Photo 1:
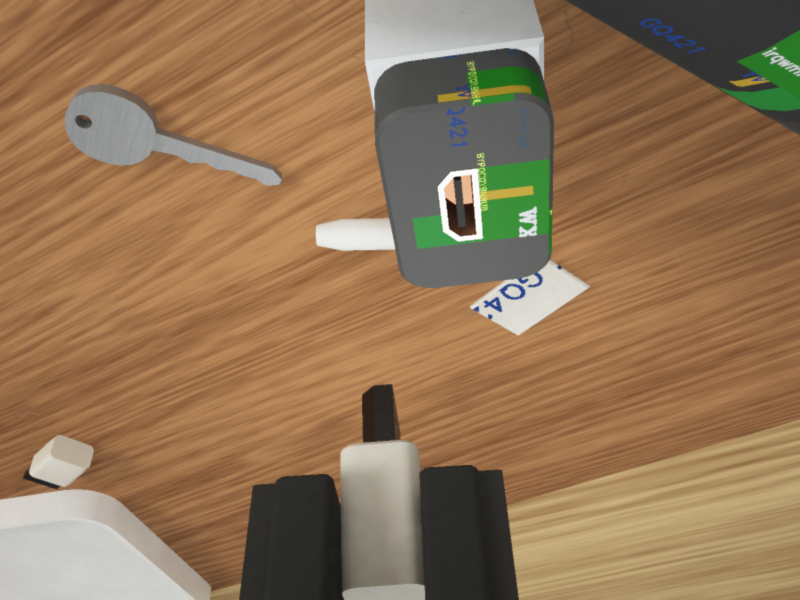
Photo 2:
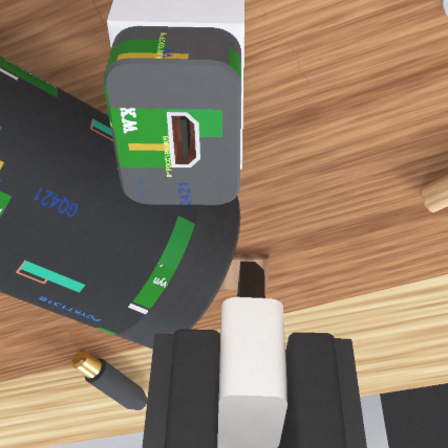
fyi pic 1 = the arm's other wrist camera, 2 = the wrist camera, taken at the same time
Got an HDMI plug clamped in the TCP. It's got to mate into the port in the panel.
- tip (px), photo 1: (381, 408)
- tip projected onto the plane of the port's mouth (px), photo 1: (377, 215)
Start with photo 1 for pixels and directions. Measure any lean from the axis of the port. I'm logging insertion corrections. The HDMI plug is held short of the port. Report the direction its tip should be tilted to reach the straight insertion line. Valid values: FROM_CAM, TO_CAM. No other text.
FROM_CAM
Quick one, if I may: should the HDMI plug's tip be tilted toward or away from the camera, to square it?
Away
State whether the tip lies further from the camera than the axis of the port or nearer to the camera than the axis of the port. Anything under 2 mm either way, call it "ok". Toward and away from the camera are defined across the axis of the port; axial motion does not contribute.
ok
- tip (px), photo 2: (250, 287)
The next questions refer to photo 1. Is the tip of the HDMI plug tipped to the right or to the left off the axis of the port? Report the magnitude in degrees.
left, 0.8°
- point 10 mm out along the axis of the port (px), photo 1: (465, 246)
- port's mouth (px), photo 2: (184, 141)
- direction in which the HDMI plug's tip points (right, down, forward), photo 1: [-0.05, -0.80, 0.60]
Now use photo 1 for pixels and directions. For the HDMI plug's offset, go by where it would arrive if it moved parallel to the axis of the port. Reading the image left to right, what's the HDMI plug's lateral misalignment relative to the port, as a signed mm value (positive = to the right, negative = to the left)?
-14.9 mm
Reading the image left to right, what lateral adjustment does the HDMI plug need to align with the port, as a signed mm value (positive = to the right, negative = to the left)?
+14.9 mm
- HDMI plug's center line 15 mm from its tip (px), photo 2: (250, 354)
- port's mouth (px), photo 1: (460, 207)
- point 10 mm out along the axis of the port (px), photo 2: (181, 169)
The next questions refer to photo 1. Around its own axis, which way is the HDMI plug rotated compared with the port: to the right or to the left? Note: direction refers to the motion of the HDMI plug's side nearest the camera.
right
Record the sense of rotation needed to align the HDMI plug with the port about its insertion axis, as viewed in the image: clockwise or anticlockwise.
anticlockwise
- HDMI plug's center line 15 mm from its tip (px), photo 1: (384, 507)
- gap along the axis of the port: 41.6 mm
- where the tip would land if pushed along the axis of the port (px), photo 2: (248, 143)
